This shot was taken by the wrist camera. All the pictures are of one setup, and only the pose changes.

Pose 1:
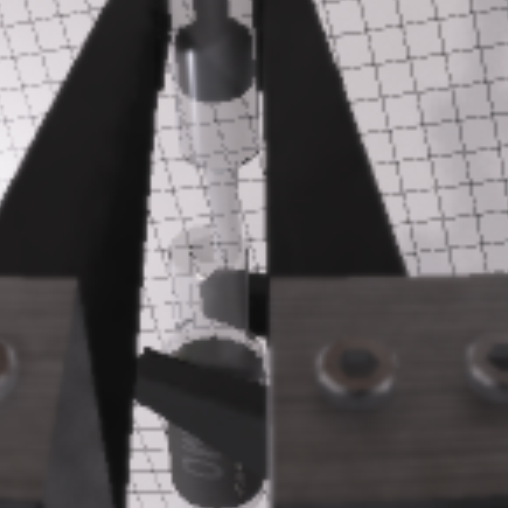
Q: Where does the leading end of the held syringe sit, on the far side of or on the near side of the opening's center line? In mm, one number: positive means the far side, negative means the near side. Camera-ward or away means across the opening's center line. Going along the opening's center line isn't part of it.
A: -9.1
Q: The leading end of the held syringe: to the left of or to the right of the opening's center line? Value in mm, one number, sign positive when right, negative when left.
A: +2.7
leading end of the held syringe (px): (227, 256)
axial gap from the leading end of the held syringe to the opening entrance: 7.0 mm

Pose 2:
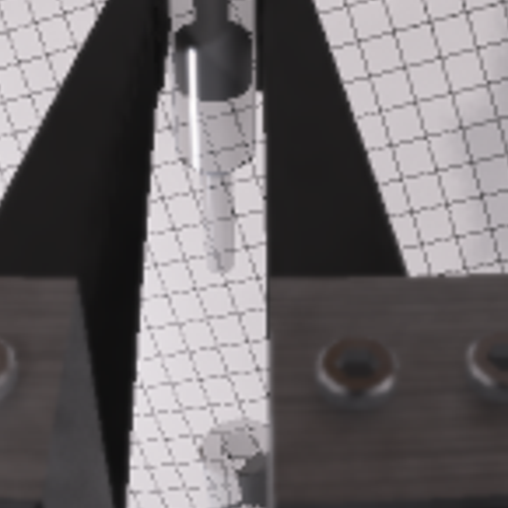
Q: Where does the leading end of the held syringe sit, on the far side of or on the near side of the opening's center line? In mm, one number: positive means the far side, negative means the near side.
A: +7.7
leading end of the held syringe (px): (219, 265)
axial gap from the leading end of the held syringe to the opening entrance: 27.9 mm

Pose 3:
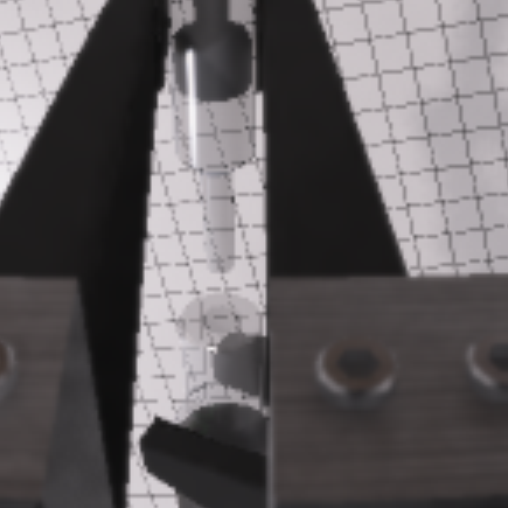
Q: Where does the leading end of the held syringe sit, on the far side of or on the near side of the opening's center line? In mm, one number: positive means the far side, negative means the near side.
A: 0.0
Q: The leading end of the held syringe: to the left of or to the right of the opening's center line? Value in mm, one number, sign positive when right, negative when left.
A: 0.0
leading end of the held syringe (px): (219, 265)
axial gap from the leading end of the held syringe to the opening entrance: 10.6 mm

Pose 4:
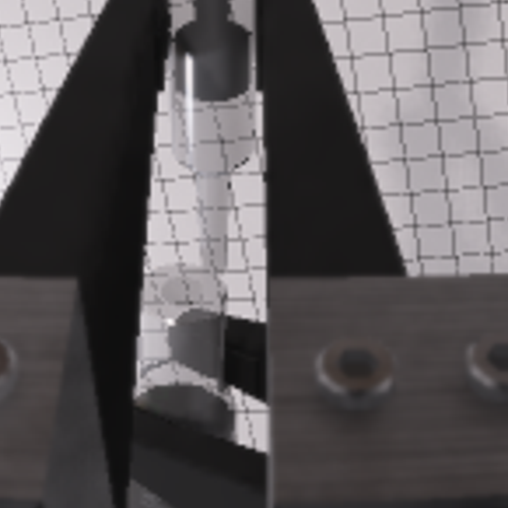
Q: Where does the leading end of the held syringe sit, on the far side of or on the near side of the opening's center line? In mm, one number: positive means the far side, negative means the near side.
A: +4.7
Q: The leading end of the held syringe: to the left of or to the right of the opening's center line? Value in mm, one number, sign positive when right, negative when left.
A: +4.1
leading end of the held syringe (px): (214, 267)
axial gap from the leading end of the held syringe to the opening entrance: 0.2 mm

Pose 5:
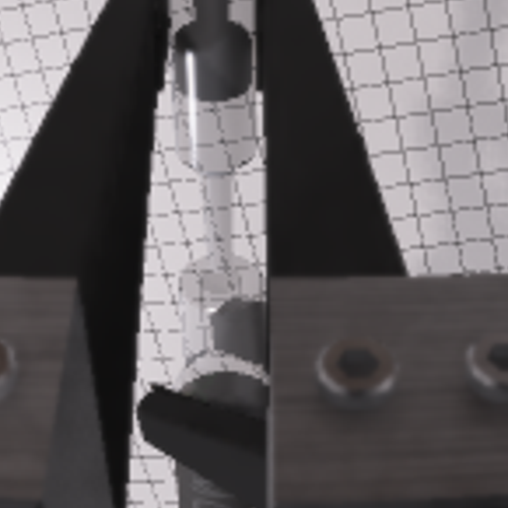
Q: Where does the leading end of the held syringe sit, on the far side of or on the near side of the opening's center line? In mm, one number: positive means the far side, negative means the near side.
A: 0.0
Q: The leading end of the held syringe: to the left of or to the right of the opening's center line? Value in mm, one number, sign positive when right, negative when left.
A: 0.0
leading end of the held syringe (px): (220, 265)
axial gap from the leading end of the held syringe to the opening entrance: 2.9 mm

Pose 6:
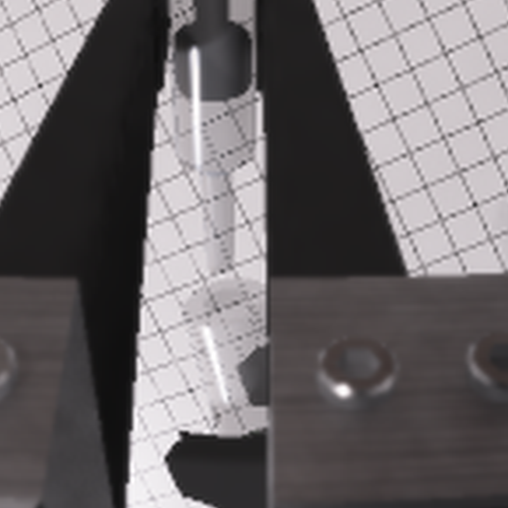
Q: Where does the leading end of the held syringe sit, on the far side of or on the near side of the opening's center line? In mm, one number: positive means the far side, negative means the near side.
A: +5.6
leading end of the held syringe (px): (219, 265)
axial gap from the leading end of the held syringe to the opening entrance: 2.3 mm
